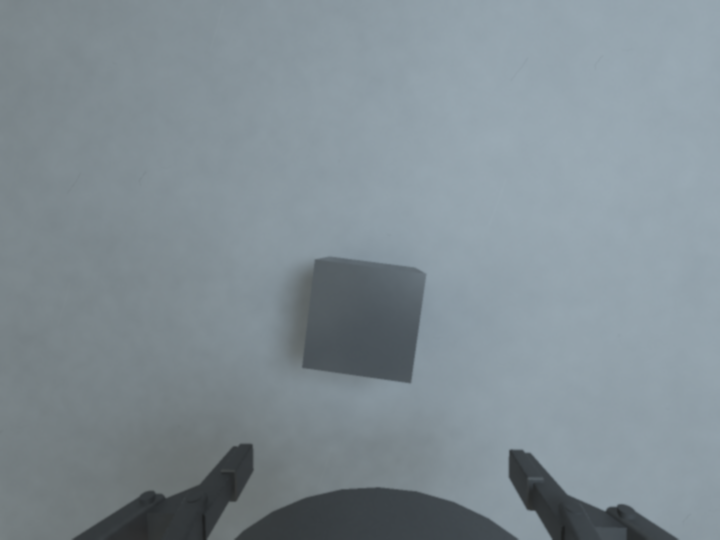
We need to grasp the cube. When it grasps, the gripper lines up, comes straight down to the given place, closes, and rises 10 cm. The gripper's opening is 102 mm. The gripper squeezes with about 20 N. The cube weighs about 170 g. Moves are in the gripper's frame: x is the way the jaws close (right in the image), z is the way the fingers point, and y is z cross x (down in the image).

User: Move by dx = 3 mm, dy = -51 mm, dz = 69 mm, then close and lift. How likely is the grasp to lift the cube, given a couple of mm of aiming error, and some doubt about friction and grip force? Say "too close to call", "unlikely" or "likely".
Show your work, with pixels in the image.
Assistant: Open fingertips: (296, 306) and (472, 307)
Their height above the table: 32 mm
Way in: clear.
The fingers overlap it by 25 mm from their tips.
Width at the pads: 58 mm
Once gripped, the pads press on it about 5° from head-on.
Weight: about 170 g
Center of mass: (365, 311), 4 mm horizontally from the middle of where it's gripped
The pads can hold that.
Answer: likely

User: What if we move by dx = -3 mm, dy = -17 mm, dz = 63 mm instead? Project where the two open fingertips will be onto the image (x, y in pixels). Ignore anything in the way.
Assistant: (285, 366) and (463, 368)

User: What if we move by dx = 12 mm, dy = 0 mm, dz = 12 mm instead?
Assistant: (289, 442) and (526, 447)
